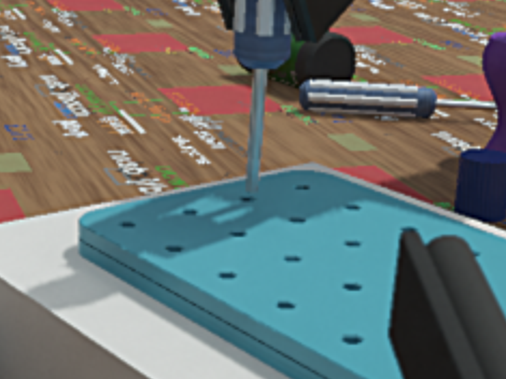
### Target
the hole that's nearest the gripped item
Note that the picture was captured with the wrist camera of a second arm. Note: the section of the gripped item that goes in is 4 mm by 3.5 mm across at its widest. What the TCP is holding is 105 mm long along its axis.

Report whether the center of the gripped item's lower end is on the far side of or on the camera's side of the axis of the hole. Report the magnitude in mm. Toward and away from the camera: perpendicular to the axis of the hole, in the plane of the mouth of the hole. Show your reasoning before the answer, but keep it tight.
Lower end at [251, 191], hole at [247, 198]
Gap along the axis ≈ 3.5 mm
Pushed straight in, it lands at [251, 203]
Its miss has a component of 4.1 px towards the camera
Scale that way ≈ 1.1 px/mm
Offset = 4.1 / 1.1 = 3.7 mm
Answer: 3.7 mm to the camera's side
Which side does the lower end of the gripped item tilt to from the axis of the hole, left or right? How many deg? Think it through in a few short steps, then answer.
Lower end at [251, 191]
50 mm back along its center line: [264, 15]
If it were straight, that would be at [260, 14]
The difference has a component of 3.6 px right
At about 3.73 px/mm, that's 3.6 / 3.73 = 1.0 mm
Its top leans asin(1.0 / 50) = 1° that way, so its lower end points left
Answer: 1° left
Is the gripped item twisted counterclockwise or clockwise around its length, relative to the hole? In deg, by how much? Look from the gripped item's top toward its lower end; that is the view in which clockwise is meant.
Unclear from this view: somewhere between 1° clockwise and 70° counterclockwise. I'd look again from closer, or from another side.
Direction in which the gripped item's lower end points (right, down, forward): [-0.04, 0.94, 0.34]
